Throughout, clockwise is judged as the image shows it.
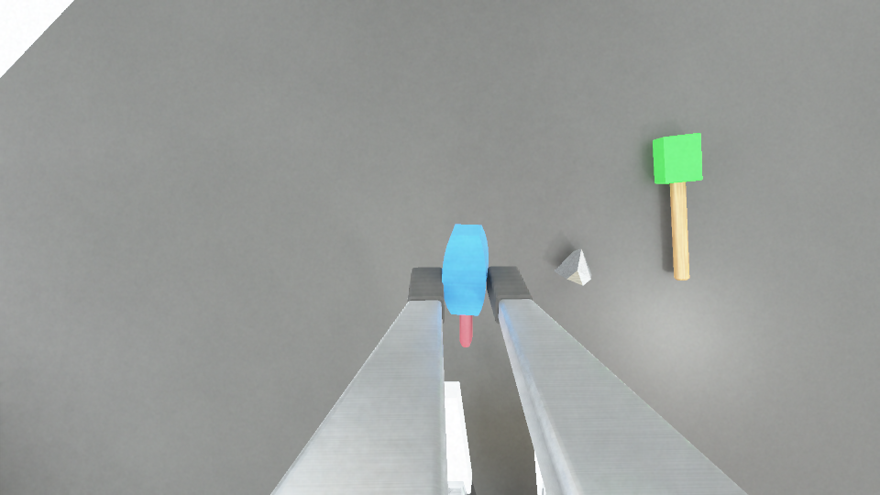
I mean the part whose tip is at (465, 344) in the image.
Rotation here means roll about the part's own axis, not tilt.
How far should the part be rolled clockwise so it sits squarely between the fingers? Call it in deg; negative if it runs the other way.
-9
